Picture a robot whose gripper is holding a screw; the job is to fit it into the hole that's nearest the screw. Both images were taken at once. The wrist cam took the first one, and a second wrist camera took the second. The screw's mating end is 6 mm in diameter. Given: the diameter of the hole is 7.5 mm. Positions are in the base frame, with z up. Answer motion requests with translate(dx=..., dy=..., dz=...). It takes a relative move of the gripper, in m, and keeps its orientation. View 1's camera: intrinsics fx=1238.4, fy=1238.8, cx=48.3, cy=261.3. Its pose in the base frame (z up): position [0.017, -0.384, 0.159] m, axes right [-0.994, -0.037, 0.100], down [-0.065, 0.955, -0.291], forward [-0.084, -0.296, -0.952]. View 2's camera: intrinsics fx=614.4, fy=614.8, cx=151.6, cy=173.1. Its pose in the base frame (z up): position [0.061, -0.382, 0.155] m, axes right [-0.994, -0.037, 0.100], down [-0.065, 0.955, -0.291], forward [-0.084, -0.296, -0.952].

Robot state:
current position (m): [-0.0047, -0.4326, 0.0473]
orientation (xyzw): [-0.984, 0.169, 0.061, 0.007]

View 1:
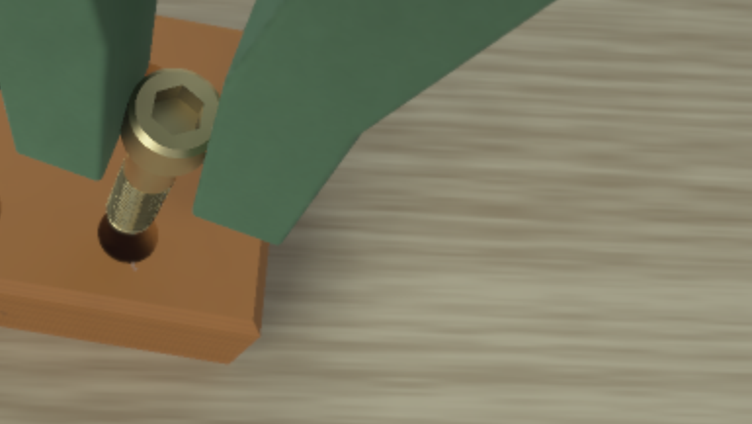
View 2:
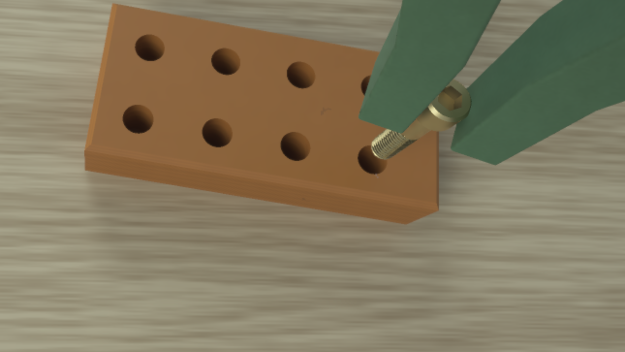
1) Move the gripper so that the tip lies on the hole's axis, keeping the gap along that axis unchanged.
translate(dx=-0.0009, dy=0.0003, dz=0.0000)
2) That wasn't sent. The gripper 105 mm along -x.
translate(dx=-0.1050, dy=0.0000, dz=0.0000)
